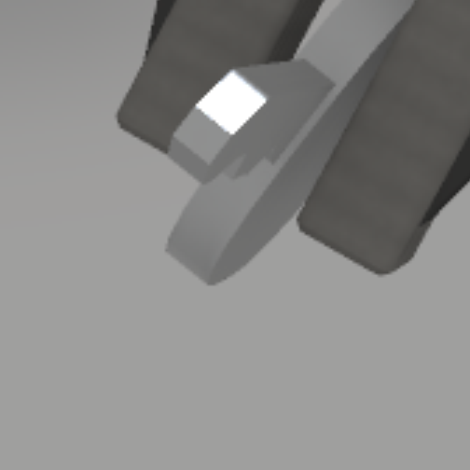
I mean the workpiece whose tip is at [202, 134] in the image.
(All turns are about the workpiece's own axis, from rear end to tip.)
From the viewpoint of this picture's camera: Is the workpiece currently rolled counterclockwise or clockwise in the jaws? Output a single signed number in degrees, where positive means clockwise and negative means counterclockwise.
9
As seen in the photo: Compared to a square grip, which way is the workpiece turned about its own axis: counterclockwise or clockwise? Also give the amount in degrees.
Clockwise, 9°
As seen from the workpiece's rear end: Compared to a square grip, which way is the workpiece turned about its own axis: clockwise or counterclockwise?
Counterclockwise
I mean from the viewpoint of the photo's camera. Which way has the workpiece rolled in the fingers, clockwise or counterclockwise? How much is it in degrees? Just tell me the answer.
Clockwise, 9°
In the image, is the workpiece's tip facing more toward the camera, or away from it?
Toward
